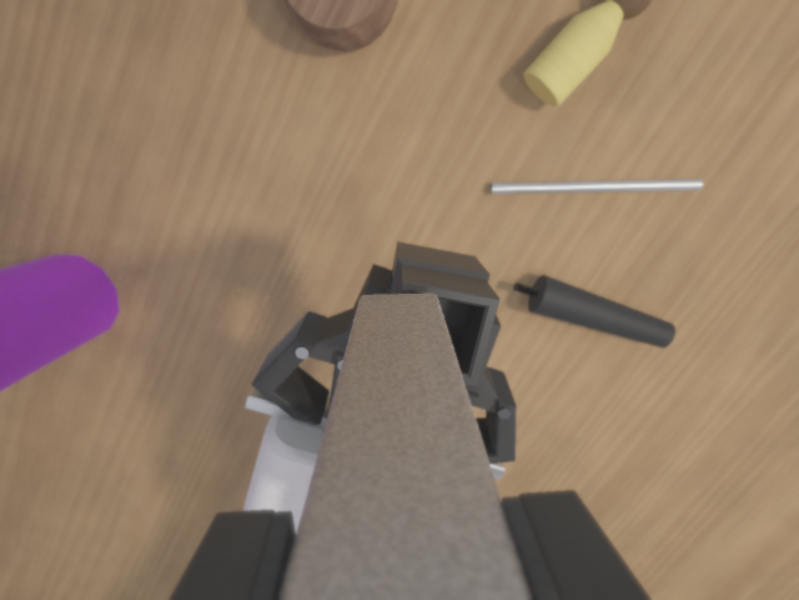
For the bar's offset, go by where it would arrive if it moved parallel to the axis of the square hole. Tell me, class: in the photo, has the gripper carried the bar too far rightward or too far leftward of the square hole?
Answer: It has carried it too far leftward.

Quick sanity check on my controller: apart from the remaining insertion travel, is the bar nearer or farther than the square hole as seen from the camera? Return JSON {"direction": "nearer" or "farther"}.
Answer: {"direction": "nearer"}

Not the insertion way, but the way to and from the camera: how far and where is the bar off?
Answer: 5 mm too close to the camera

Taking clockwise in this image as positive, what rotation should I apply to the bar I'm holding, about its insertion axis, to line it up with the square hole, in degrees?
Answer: +12°

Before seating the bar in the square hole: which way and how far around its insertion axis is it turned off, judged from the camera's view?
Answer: counterclockwise 12°
